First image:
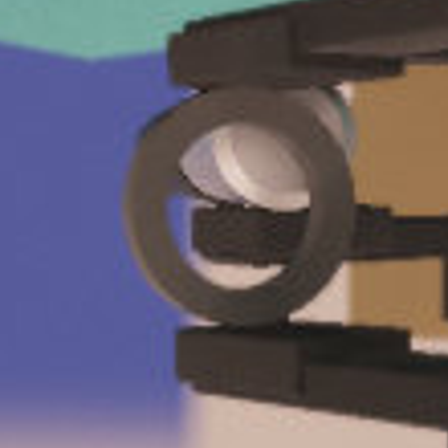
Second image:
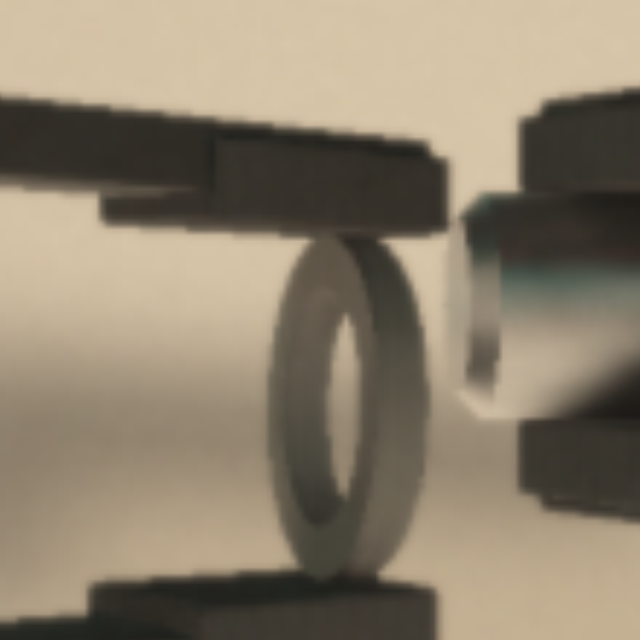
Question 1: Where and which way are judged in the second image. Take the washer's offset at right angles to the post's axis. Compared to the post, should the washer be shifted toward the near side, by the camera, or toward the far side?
Toward the near side, 7.5 mm.
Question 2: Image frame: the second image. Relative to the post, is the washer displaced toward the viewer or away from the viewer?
Away from the viewer
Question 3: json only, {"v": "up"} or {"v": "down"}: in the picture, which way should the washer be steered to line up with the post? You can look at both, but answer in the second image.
{"v": "up"}
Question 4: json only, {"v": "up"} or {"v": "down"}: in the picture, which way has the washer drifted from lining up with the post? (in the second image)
{"v": "down"}
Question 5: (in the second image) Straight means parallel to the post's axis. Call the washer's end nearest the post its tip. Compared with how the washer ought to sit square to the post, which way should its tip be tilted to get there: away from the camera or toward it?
Toward it
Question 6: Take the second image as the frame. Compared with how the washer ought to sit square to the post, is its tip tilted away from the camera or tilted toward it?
Away from the camera
